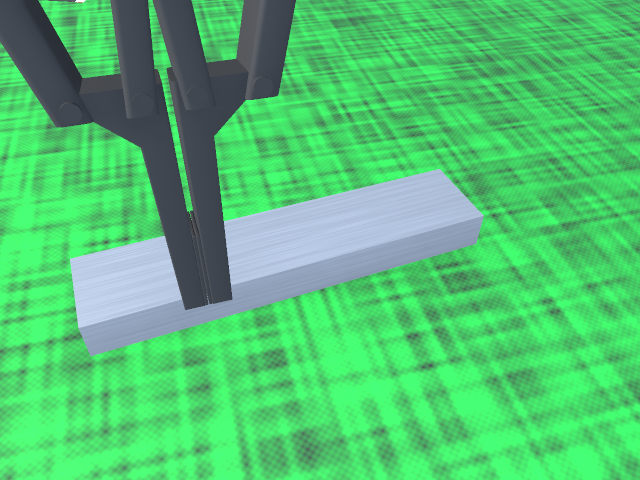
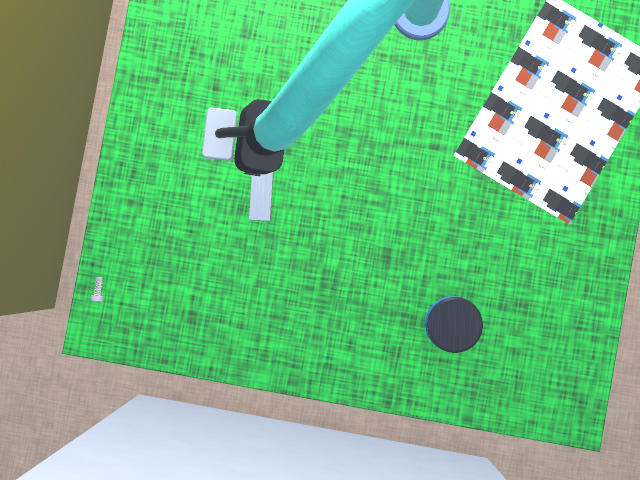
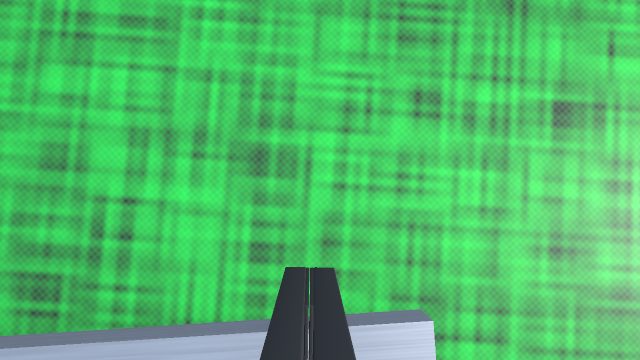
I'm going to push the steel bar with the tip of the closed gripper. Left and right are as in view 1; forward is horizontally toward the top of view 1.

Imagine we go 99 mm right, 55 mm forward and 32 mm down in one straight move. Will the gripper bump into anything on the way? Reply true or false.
true
